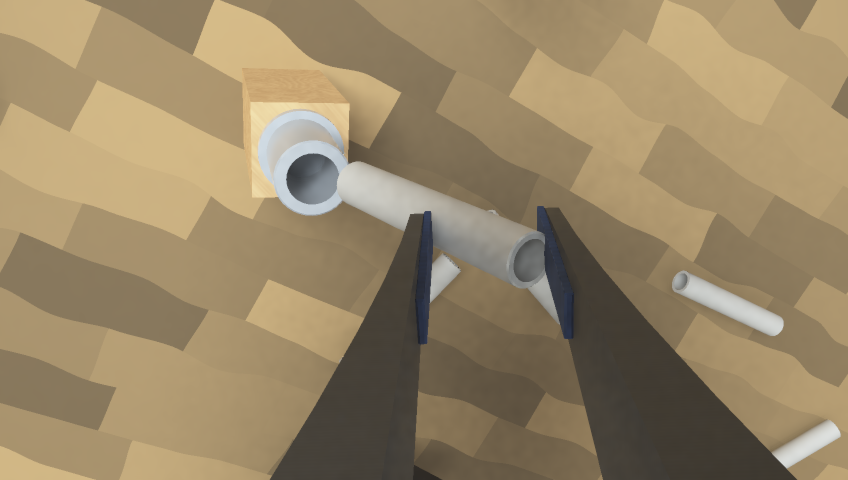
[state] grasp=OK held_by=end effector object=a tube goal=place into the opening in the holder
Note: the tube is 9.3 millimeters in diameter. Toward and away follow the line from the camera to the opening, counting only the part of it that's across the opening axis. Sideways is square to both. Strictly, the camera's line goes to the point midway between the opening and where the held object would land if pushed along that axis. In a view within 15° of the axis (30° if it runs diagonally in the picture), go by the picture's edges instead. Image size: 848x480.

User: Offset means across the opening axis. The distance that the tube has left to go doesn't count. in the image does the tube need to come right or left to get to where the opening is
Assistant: left
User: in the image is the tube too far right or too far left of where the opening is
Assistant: too far right
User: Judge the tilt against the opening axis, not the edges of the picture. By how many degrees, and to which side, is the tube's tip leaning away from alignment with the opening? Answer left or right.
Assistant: 18 degrees, left
